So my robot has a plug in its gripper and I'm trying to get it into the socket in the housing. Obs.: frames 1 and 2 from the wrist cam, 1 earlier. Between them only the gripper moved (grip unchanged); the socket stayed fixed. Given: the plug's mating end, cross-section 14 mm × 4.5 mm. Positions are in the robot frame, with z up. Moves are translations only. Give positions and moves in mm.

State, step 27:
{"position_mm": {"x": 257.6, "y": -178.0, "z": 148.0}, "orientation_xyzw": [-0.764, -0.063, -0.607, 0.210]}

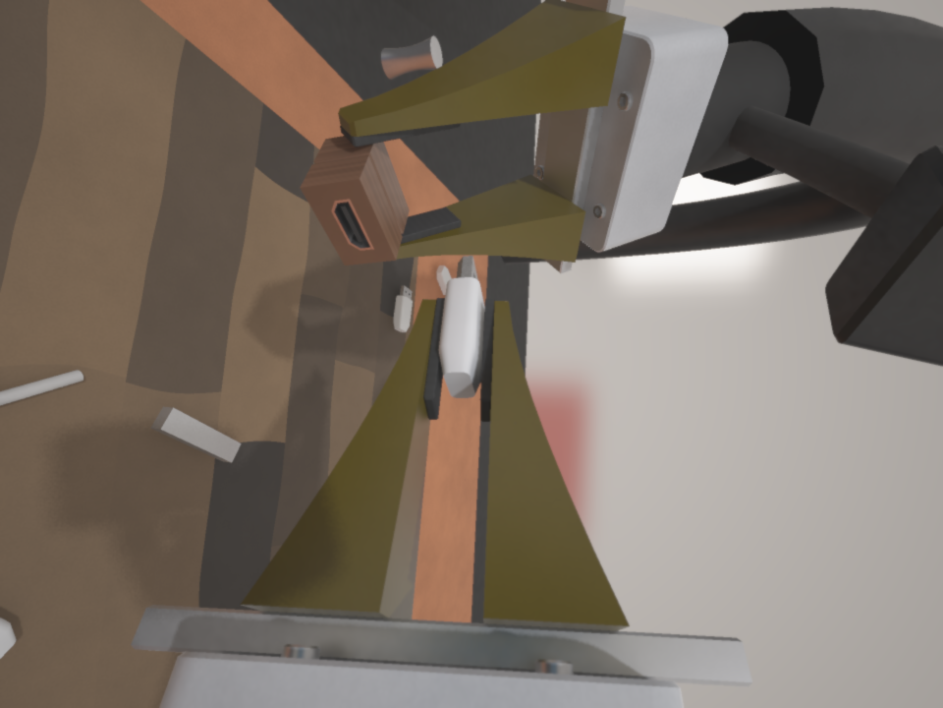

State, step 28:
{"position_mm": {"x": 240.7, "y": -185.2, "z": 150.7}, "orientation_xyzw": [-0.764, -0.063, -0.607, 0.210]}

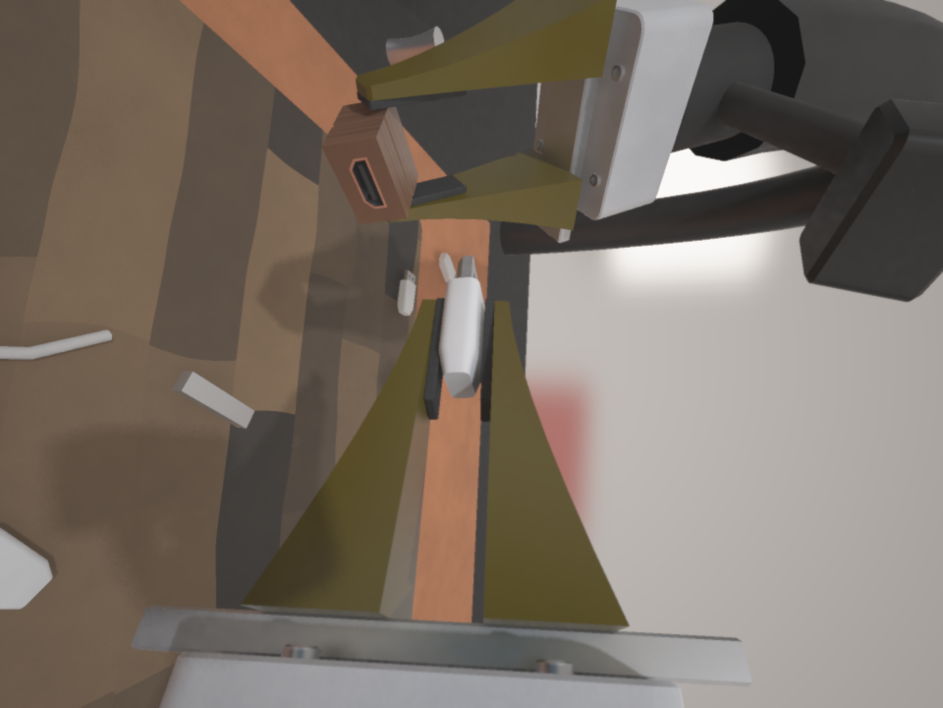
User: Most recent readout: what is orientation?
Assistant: [-0.764, -0.063, -0.607, 0.210]
